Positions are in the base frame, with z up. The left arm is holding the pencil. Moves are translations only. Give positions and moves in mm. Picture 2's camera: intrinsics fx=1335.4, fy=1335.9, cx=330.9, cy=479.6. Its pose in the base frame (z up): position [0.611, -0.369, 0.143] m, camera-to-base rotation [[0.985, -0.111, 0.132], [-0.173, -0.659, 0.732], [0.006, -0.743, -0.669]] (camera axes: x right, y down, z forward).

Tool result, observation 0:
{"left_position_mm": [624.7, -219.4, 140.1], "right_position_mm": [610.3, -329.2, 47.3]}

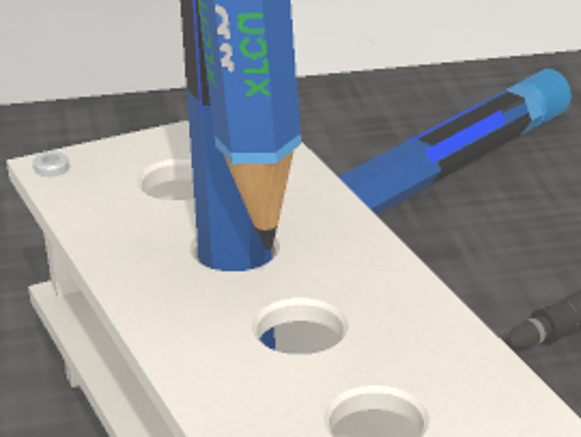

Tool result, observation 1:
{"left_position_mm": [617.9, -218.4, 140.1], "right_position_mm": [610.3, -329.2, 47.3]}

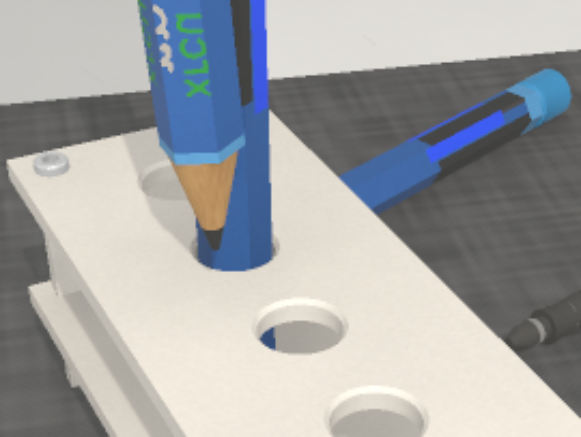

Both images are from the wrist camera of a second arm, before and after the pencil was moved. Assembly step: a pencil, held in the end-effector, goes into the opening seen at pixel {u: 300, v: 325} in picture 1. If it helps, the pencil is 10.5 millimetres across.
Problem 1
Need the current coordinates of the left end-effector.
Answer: [617.9, -218.4, 140.1]

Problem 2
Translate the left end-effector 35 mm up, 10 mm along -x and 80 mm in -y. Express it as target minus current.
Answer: [-10.0, -80.0, 35.0]
